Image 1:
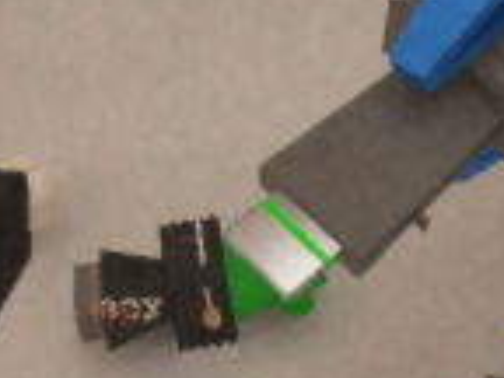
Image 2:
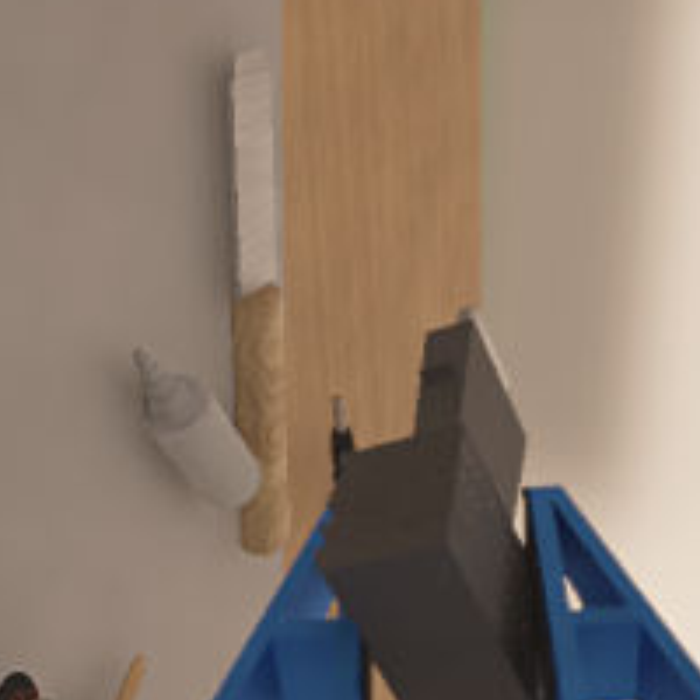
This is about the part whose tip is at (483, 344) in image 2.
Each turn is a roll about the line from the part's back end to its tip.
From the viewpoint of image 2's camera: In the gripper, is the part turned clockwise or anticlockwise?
Anticlockwise
